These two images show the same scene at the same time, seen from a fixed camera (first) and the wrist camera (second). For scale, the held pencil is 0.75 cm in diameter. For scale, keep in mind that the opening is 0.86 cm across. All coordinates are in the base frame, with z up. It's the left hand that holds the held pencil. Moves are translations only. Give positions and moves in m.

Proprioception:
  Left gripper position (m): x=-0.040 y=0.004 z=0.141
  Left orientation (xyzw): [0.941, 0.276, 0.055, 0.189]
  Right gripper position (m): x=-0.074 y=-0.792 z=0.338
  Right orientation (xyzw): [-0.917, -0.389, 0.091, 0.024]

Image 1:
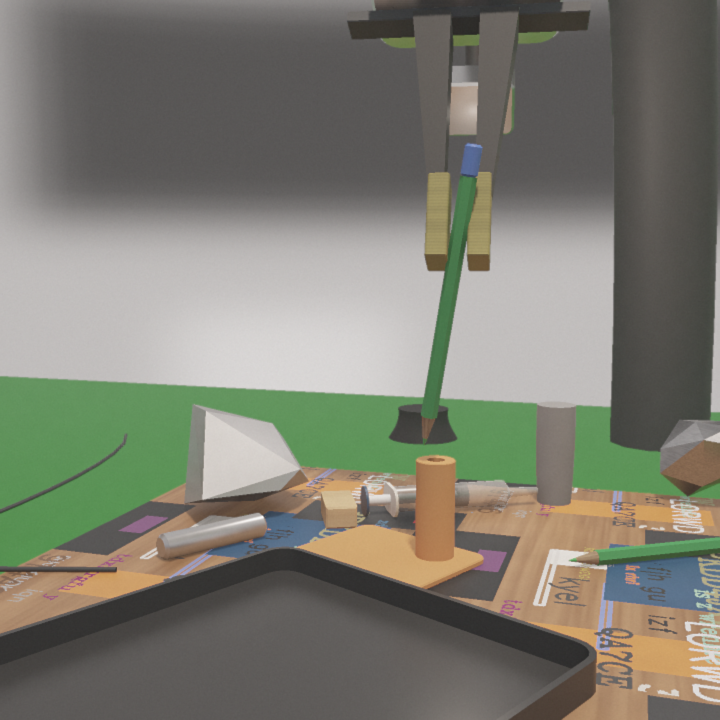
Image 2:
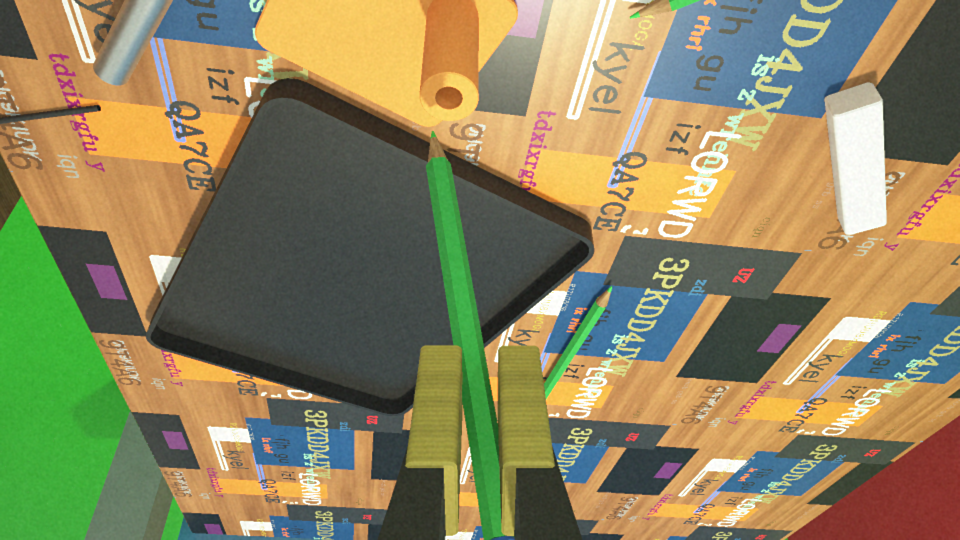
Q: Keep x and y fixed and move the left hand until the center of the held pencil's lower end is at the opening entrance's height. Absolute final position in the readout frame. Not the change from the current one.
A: x=-0.040 y=0.004 z=0.133
